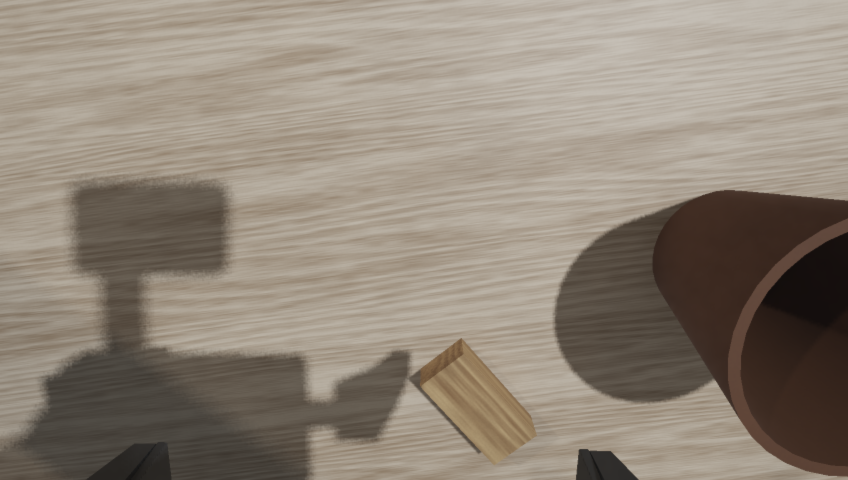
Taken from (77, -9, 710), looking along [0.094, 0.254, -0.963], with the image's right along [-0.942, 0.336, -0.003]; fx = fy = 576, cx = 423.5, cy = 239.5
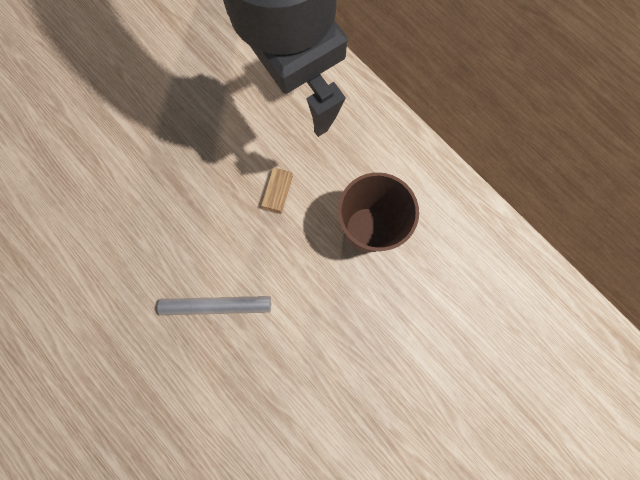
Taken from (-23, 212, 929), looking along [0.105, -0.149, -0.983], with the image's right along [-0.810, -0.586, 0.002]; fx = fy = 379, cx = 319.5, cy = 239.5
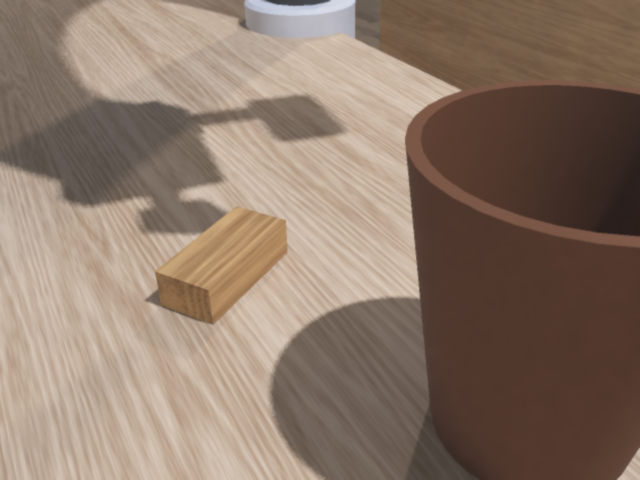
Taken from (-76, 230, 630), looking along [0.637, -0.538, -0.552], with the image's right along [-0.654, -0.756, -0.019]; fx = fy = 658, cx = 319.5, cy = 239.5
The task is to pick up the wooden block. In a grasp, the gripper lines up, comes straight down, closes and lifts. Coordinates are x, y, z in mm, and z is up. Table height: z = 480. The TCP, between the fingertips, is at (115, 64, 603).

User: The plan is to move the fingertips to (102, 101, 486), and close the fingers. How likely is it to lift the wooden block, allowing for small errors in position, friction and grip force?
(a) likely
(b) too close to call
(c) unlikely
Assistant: c

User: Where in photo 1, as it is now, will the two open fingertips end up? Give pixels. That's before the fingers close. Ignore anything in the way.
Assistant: (355, 349) and (562, 352)
